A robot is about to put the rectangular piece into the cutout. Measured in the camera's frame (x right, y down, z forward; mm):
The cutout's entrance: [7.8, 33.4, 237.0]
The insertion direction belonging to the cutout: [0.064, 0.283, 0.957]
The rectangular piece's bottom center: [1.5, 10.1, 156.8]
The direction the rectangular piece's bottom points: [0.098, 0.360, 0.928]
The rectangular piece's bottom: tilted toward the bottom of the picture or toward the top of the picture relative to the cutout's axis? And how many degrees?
4.7° down

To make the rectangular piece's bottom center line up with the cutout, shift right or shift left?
Right

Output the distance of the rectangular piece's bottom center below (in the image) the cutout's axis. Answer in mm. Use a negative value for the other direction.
0.4

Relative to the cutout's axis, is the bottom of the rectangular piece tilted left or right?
Right
